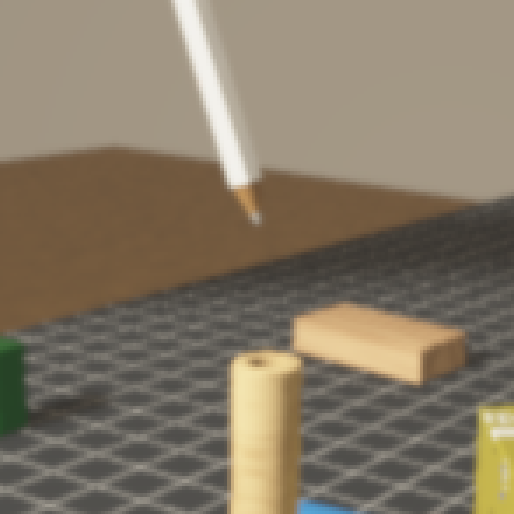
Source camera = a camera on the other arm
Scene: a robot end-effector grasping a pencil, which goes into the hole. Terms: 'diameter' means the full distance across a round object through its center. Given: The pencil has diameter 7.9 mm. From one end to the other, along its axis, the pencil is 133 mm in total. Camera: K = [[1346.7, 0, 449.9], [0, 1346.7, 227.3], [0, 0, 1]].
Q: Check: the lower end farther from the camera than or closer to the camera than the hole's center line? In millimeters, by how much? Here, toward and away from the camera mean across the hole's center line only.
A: Unclear from this view: probably between 10.0 mm closer and 1.0 mm farther. I'd look again from closer, or from another side.
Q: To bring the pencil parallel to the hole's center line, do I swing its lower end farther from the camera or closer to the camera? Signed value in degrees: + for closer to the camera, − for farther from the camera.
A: -7
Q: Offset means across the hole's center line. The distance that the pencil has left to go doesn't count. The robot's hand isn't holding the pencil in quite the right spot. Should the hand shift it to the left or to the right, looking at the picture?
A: It should shift it to the right.
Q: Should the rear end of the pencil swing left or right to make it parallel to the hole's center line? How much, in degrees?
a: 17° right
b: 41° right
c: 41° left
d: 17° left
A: a
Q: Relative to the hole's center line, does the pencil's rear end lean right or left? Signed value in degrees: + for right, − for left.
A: -17
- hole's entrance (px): [267, 361]
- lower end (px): [258, 223]
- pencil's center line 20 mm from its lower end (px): [233, 138]
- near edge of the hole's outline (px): [267, 367]
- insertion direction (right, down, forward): [-0.05, 0.98, 0.20]
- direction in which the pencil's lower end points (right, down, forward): [0.27, 0.95, 0.13]
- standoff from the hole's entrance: 33.4 mm
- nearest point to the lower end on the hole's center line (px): [270, 222]
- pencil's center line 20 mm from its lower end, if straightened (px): [260, 136]
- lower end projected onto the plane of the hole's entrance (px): [256, 363]
